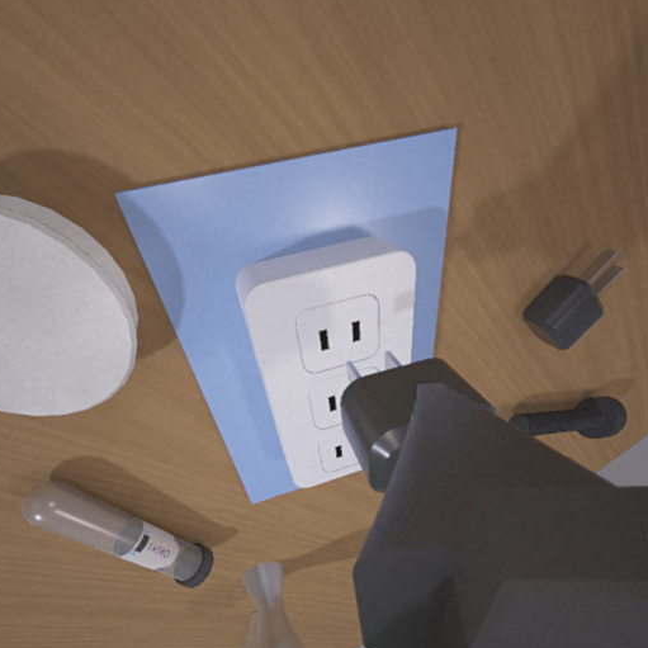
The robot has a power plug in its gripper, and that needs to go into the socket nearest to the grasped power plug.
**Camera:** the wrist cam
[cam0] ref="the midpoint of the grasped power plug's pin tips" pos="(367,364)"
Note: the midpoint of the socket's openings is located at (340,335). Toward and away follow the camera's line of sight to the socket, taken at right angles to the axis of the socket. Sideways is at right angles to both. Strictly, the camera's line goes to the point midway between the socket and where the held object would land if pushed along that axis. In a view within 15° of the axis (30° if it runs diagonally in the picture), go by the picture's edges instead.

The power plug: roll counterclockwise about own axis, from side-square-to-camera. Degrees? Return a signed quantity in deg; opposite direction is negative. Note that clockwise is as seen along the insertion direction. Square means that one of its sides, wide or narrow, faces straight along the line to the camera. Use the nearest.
-28.4
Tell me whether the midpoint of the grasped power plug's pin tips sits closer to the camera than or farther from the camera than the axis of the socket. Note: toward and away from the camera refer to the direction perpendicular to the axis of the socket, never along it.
closer
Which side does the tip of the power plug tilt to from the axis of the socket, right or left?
right
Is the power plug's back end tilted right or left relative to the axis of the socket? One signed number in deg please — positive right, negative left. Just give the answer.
-2.8
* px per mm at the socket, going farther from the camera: 2.3
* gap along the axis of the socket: 25.0 mm
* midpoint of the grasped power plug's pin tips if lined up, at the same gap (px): (367,367)
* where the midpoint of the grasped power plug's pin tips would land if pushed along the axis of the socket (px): (340,332)
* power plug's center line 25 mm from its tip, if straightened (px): (405,408)
